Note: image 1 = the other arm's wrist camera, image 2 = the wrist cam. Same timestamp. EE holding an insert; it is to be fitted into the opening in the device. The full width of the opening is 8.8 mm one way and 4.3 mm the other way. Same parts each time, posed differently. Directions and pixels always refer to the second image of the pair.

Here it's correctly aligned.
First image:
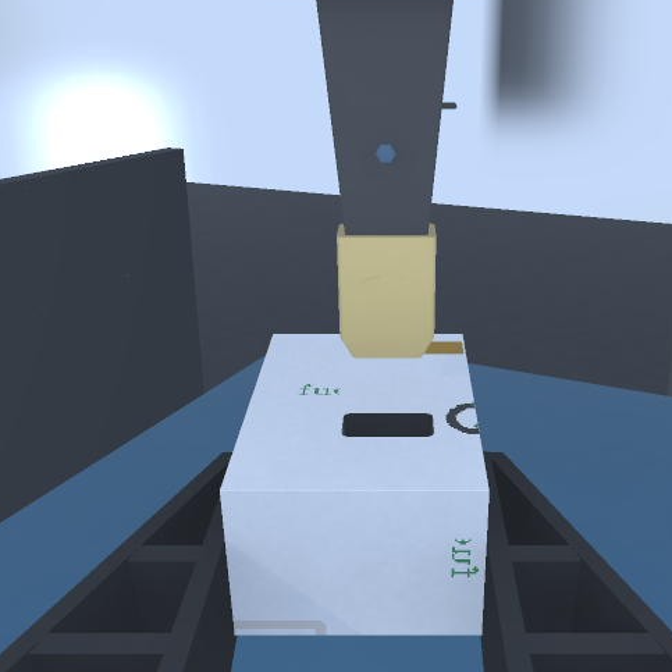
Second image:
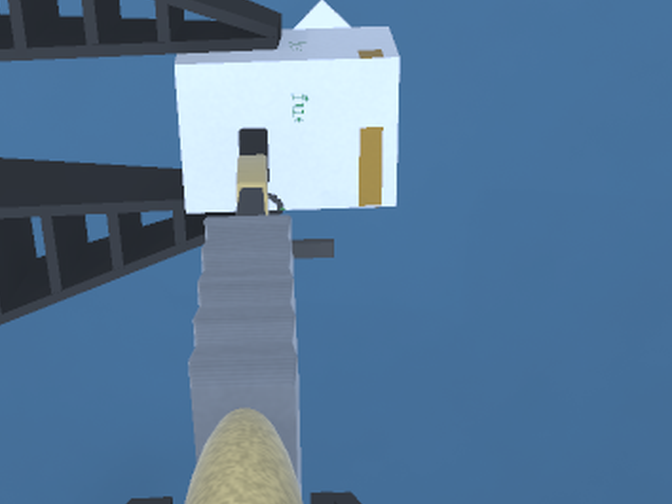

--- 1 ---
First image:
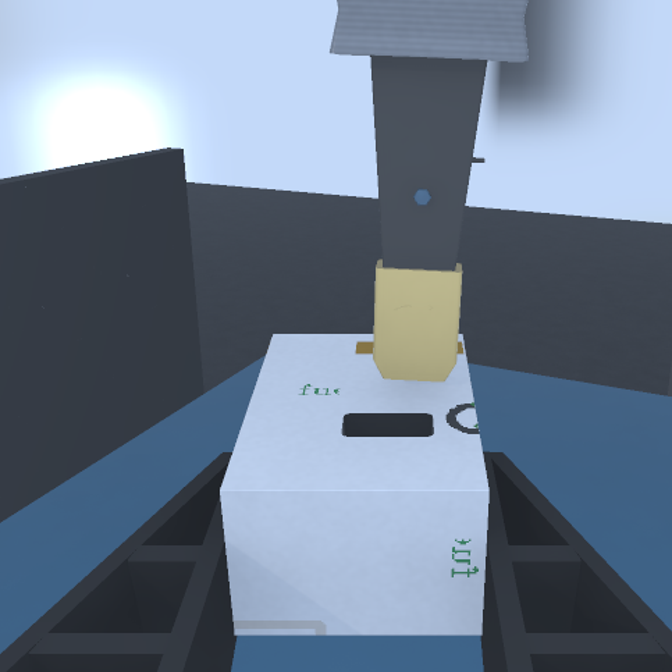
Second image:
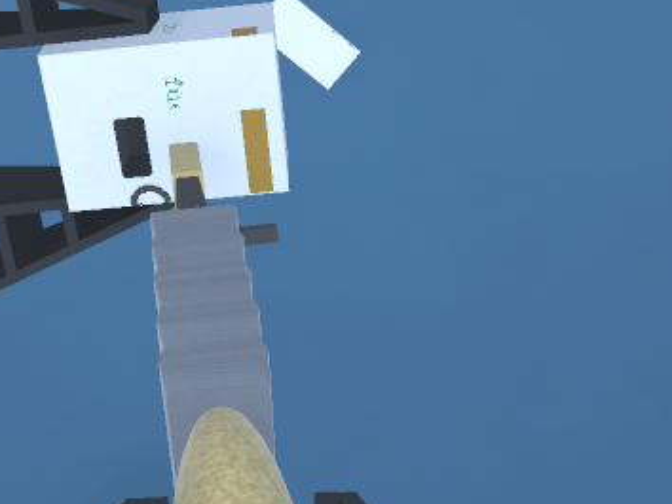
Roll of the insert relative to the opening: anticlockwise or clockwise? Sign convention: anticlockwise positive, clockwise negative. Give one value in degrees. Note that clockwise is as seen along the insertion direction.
-3

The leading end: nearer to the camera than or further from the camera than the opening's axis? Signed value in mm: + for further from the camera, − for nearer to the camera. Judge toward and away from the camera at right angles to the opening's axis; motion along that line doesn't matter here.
0

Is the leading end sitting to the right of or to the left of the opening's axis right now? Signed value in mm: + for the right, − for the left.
7
